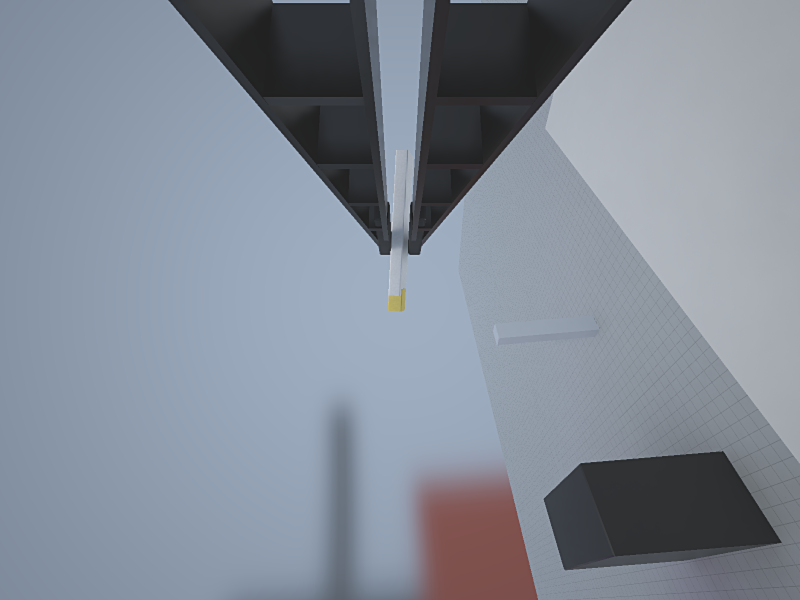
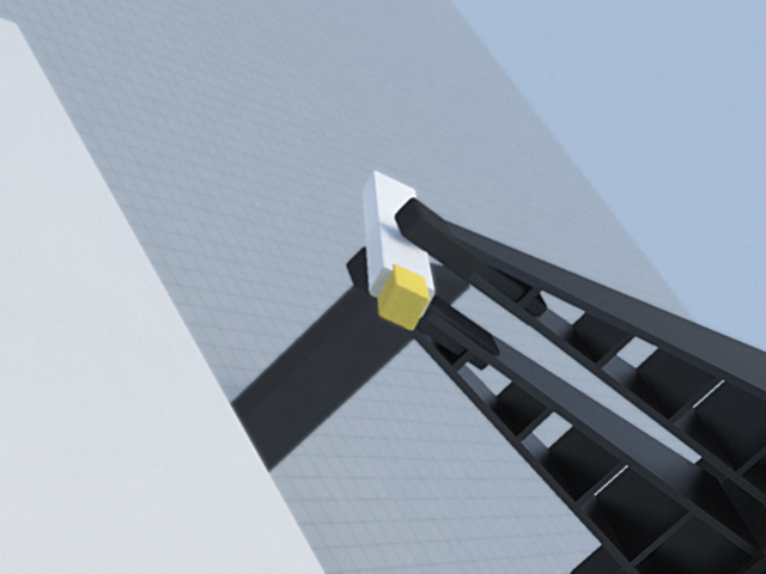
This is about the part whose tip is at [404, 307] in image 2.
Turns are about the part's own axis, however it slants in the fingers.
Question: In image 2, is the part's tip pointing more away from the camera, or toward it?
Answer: Toward
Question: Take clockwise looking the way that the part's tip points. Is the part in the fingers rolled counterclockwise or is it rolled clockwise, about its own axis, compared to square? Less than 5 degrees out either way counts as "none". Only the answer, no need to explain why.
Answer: Clockwise
